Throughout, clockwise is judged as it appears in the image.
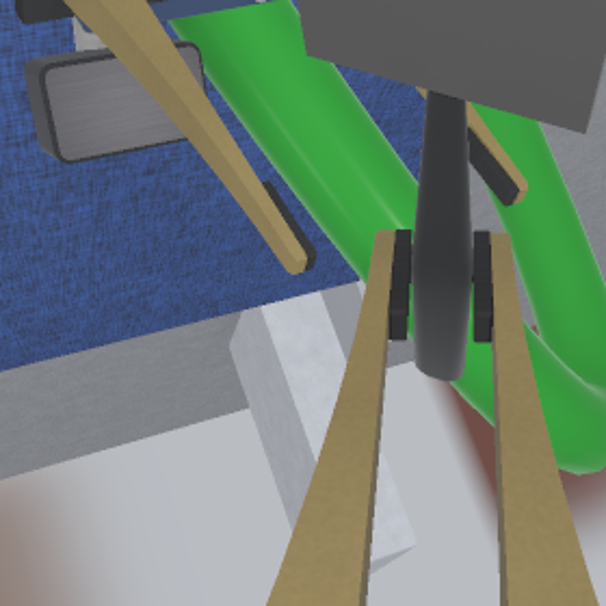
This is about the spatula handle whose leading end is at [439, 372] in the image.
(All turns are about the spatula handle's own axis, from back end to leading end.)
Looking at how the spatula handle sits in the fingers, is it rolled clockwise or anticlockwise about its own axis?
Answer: clockwise
